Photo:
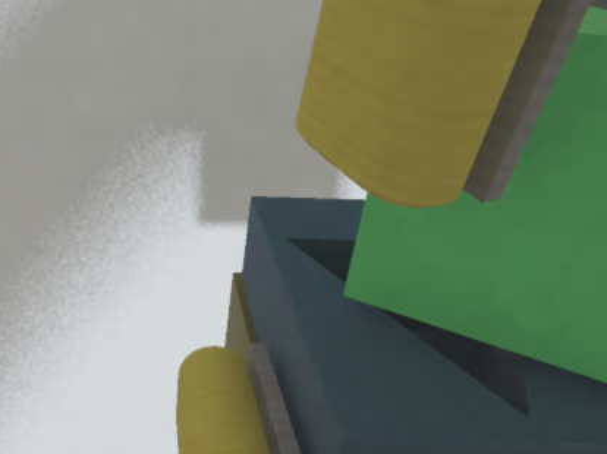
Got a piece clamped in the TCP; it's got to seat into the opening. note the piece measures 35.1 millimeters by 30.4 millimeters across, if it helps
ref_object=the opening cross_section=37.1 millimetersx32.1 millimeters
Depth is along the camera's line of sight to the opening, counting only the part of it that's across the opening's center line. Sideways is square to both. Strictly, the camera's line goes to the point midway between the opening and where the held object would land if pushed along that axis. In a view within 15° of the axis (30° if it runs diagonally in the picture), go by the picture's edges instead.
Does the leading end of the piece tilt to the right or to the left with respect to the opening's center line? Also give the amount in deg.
left, 1 degree

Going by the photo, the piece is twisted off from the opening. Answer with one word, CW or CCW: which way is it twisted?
CCW

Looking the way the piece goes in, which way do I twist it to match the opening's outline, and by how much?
Clockwise, 34°

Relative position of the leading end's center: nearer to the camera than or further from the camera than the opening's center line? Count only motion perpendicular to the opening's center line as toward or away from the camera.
nearer

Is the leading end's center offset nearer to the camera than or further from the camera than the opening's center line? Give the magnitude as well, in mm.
nearer, 0.6 mm
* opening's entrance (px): (428, 285)
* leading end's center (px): (486, 295)
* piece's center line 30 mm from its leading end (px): (559, 88)
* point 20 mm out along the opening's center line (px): (462, 164)
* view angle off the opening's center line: 56 degrees
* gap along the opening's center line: 2.4 mm
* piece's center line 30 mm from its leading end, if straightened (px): (555, 88)
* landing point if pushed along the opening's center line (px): (481, 308)
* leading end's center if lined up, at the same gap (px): (432, 271)
